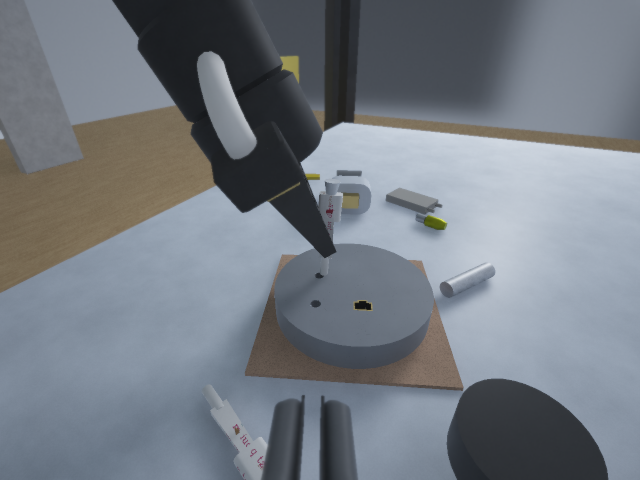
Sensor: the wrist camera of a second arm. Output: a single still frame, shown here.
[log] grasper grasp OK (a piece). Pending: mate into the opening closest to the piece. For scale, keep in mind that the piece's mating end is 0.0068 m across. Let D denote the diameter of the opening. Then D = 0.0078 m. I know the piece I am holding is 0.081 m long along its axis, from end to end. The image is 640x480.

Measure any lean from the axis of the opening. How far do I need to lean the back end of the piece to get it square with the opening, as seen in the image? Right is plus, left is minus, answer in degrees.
-4°
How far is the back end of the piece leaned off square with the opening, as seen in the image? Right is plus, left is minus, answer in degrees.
4°
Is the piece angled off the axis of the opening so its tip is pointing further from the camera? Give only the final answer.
no
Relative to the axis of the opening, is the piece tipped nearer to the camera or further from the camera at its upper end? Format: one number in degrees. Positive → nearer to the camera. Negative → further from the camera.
-5
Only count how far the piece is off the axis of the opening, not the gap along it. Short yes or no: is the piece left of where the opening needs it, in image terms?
No
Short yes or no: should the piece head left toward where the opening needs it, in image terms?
Yes
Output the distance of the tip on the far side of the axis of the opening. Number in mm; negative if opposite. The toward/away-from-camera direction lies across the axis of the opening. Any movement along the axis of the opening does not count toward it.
0.5
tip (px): (323, 273)
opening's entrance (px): (319, 275)
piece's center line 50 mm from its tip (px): (328, 219)
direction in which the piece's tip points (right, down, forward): [-0.07, 0.89, 0.44]
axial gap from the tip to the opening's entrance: 1.8 mm
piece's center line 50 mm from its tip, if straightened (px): (324, 221)
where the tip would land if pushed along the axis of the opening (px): (323, 275)
